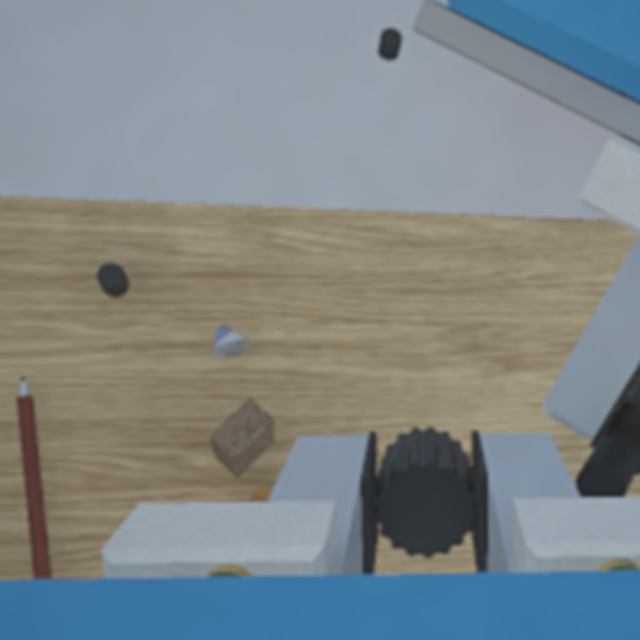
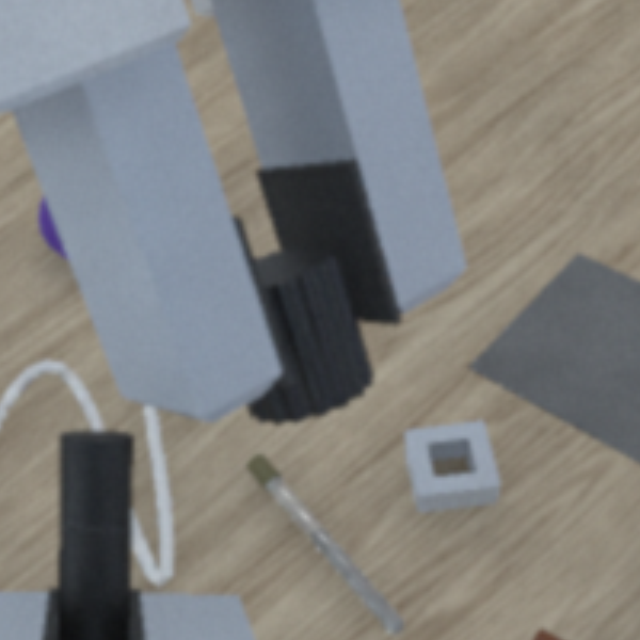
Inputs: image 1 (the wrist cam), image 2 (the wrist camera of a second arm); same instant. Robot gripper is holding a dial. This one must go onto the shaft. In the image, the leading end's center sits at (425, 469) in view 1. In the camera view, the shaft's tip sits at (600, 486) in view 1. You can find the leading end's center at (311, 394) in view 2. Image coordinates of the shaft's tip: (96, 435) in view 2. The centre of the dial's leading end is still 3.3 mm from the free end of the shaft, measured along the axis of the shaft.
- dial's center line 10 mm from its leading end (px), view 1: (425, 494)
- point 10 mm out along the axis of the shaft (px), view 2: (98, 340)
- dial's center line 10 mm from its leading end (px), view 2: (286, 316)
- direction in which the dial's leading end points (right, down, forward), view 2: [0.34, 0.88, 0.34]
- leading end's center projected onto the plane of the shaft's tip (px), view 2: (309, 422)
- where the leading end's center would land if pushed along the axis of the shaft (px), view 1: (433, 462)
